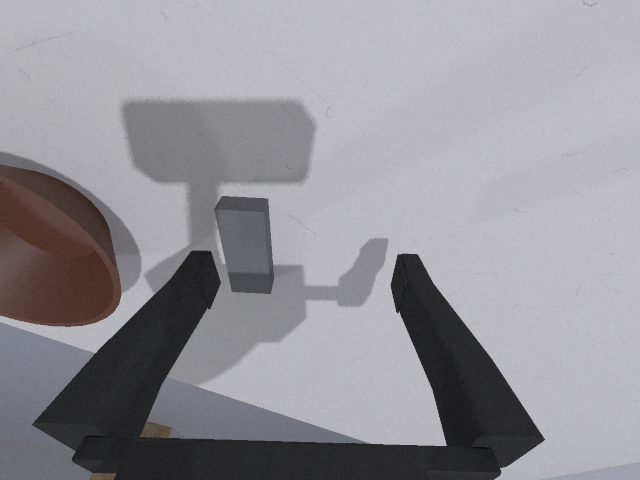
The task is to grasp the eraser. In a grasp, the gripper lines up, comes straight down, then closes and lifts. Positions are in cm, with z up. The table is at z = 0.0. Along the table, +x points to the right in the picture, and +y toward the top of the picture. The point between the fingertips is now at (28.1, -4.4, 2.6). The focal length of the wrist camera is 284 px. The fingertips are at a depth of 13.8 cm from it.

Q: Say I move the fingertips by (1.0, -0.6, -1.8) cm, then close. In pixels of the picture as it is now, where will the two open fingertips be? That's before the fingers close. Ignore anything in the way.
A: (247, 251) and (404, 254)

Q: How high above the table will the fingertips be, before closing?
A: 0.8 cm

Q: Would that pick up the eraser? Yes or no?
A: No
